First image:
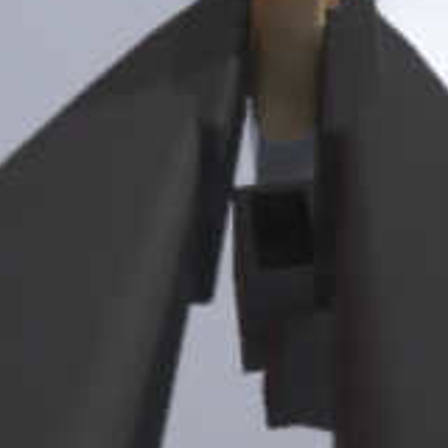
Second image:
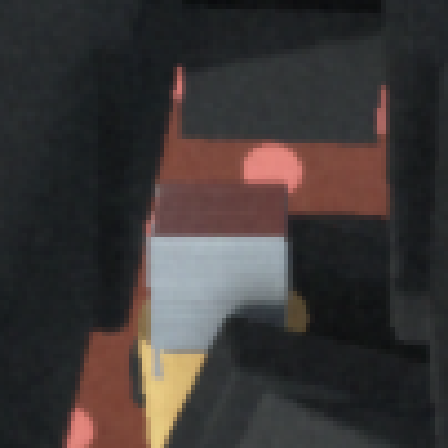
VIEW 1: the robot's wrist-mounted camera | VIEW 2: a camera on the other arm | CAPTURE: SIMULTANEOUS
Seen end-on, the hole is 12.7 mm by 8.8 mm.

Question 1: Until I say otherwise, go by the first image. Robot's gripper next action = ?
Tilt the grasped piece's back end 2° farther from the camera, pivoting on its leading end. Move the grasped piece 1 mm right and 5 mm closer to the camera. Then slide it straight in.
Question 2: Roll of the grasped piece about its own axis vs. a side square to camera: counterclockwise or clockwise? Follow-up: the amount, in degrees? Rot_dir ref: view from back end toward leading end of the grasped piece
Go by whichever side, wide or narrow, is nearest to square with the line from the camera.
10° counterclockwise
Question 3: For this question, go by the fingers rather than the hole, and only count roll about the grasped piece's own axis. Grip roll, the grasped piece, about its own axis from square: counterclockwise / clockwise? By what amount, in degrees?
11° counterclockwise
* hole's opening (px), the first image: (282, 228)
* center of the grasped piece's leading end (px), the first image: (279, 147)
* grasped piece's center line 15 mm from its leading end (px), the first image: (283, 78)
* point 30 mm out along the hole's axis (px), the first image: (290, 85)
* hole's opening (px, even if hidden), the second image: (282, 100)
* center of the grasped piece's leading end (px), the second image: (220, 207)
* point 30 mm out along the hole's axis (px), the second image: (274, 386)
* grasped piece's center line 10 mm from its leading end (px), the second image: (222, 302)
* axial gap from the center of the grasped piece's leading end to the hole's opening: 11 mm
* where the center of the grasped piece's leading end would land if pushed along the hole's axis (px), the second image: (222, 97)
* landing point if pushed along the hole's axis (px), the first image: (276, 197)
